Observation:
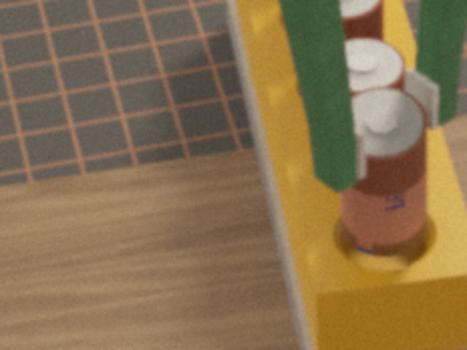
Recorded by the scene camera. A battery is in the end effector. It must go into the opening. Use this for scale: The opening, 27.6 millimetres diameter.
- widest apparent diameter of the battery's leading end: 86 px
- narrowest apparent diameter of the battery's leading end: 71 px
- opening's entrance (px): (385, 233)

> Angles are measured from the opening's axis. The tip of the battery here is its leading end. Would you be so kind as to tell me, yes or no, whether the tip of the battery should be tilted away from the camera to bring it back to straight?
No

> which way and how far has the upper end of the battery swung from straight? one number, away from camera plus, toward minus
-11°

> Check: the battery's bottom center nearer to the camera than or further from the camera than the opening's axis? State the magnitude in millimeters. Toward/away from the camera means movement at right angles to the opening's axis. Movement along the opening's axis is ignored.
1.1 mm further
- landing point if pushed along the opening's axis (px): (384, 231)
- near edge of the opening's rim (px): (385, 266)
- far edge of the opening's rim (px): (384, 202)
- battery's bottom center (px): (384, 222)
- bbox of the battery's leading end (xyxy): [341, 187, 427, 258]
